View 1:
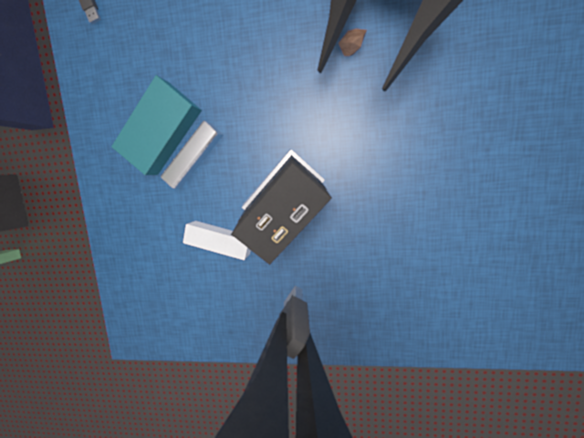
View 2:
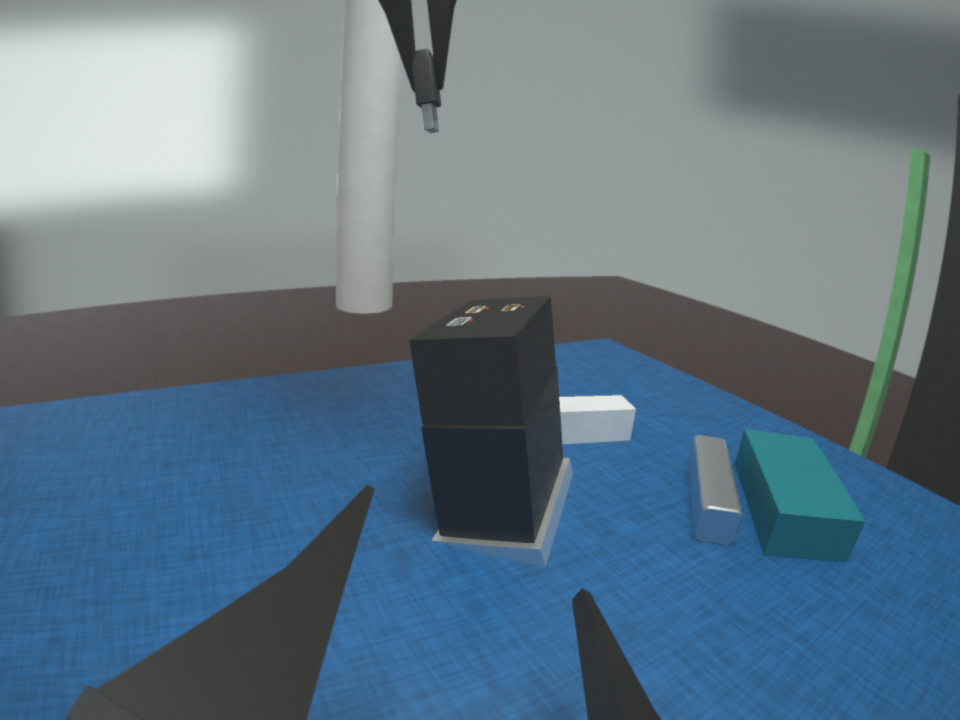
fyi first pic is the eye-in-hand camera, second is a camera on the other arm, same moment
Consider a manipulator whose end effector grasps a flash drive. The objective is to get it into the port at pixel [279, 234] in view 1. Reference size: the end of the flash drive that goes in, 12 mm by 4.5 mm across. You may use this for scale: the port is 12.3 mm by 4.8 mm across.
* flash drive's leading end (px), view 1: (293, 295)
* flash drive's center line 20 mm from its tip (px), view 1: (293, 319)
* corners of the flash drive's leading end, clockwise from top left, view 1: (295, 285), (302, 289), (290, 305), (283, 301)
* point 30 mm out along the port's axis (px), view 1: (278, 249)
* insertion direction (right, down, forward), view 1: [-0.01, -0.29, 0.96]
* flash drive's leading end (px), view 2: (431, 131)
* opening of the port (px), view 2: (476, 309)
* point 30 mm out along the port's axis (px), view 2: (468, 245)
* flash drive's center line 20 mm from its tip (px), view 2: (427, 89)
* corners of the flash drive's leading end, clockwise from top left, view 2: (424, 129), (433, 128), (439, 132), (429, 133)
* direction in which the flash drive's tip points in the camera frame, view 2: [0.10, 0.96, 0.26]
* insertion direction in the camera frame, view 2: [0.11, 0.96, 0.27]
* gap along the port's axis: 84.5 mm
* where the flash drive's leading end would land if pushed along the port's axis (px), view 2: (453, 312)
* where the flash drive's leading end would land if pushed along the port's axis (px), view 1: (291, 239)
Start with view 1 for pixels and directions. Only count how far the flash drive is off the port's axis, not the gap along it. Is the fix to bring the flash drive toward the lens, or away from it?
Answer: Toward the lens, 3.3 mm.
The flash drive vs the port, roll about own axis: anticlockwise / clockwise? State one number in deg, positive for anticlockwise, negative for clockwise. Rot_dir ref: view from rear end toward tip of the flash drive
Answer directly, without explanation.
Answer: 9.8
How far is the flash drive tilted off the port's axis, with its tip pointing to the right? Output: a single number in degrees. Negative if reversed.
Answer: 0.6
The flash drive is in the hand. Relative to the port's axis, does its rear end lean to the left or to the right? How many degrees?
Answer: left, 0.6 degrees
